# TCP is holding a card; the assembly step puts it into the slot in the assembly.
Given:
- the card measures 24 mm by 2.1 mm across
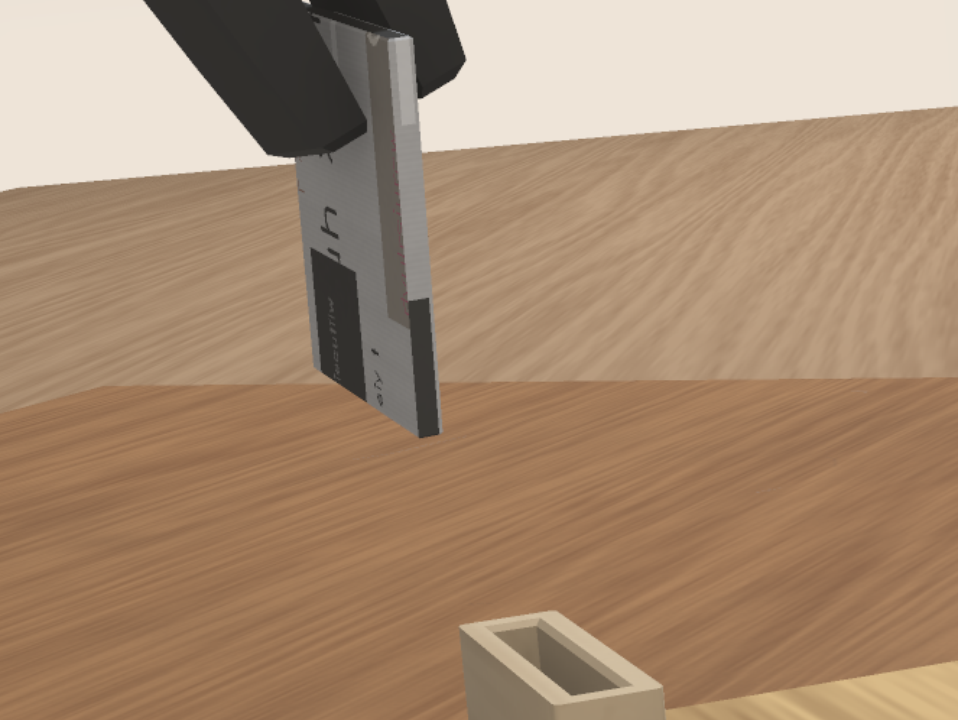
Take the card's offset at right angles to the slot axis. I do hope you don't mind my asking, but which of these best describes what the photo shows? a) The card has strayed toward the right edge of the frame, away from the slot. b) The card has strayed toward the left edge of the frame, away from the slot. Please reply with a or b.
b
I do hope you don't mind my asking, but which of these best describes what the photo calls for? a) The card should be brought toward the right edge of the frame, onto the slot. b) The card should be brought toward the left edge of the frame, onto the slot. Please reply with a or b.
a
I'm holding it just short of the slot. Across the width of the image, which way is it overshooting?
To the left.
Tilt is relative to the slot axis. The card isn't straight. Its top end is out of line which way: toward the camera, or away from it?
toward
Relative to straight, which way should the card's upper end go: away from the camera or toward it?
Its upper end should go away from the camera.
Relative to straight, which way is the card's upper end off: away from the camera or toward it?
Its upper end is off toward the camera.
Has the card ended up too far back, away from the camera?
Yes
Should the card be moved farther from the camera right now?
No
